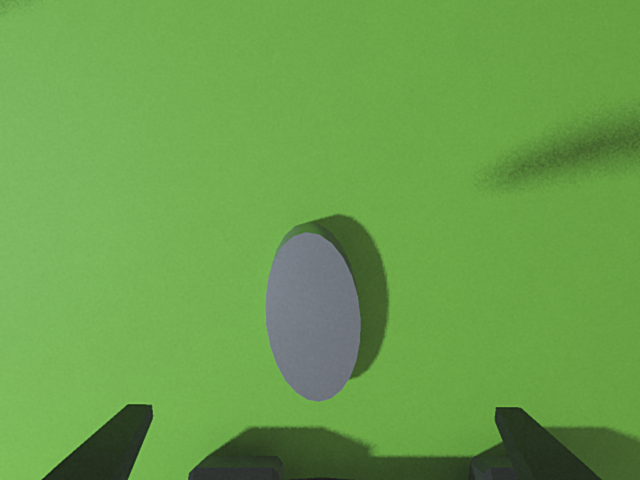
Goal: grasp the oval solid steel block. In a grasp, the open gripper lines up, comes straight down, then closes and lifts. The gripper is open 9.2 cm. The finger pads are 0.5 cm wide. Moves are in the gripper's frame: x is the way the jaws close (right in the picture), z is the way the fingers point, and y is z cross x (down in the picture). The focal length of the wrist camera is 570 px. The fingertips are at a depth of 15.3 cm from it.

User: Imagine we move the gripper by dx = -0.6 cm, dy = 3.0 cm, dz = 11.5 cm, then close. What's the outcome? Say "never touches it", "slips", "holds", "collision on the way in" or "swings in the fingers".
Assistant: holds

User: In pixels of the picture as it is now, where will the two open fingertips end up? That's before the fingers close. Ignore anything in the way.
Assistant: (215, 314) and (407, 315)

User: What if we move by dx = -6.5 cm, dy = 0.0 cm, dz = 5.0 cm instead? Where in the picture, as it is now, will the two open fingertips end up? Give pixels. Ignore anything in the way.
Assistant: (9, 322) and (270, 324)

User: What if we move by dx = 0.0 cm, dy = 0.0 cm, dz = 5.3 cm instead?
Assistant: (195, 318) and (453, 320)

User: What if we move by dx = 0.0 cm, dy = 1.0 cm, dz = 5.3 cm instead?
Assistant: (197, 344) and (452, 346)

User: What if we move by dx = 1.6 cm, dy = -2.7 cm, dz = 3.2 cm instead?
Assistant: (227, 273) and (528, 275)
